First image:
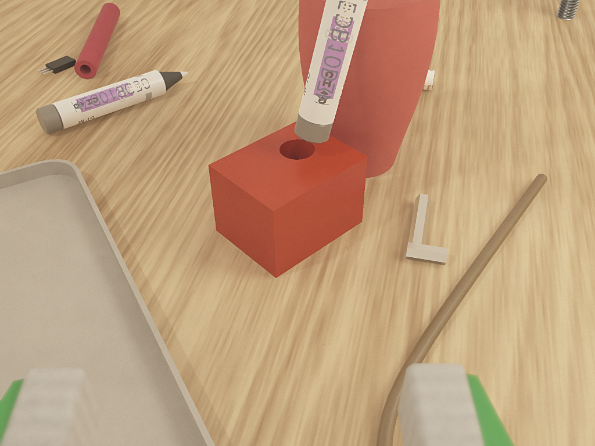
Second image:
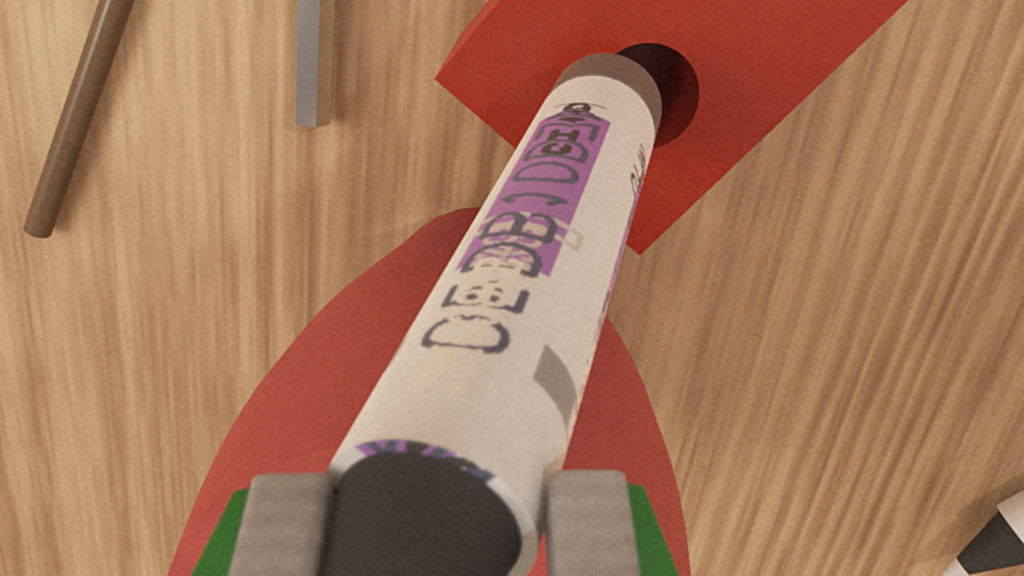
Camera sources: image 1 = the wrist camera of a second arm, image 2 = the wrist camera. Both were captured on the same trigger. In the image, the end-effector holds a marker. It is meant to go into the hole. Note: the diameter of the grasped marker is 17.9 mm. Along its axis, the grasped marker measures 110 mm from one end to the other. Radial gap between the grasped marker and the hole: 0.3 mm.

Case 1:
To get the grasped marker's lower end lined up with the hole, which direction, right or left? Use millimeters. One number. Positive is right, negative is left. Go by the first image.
-7.1

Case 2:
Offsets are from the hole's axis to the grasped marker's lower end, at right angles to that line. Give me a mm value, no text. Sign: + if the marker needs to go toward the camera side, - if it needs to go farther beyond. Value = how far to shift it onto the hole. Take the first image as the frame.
-1.6

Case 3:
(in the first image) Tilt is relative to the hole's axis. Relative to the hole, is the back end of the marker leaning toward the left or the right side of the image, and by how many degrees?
Toward the right side, 13 degrees

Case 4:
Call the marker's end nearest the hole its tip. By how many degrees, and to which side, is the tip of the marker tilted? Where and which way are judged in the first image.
13° to the left

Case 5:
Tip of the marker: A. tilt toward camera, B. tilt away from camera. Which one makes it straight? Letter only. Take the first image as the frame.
B

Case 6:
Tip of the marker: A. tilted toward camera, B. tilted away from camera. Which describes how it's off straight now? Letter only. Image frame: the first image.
A
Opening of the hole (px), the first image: (297, 149)
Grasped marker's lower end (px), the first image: (311, 135)
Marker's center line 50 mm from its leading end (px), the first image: (336, 40)
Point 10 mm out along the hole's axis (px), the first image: (297, 132)
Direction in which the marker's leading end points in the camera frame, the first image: [-0.22, 0.81, 0.55]
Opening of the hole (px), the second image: (645, 97)
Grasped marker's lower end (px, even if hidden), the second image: (606, 105)
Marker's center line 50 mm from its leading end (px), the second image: (535, 271)
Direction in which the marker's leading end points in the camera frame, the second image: [0.25, -0.55, 0.80]
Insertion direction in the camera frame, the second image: [0.04, -0.44, 0.90]
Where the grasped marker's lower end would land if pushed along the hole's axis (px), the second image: (603, 92)
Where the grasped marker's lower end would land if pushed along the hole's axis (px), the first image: (310, 151)

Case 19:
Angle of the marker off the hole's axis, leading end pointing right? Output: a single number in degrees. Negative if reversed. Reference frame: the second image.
12

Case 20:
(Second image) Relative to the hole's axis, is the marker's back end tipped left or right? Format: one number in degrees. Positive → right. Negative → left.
-12
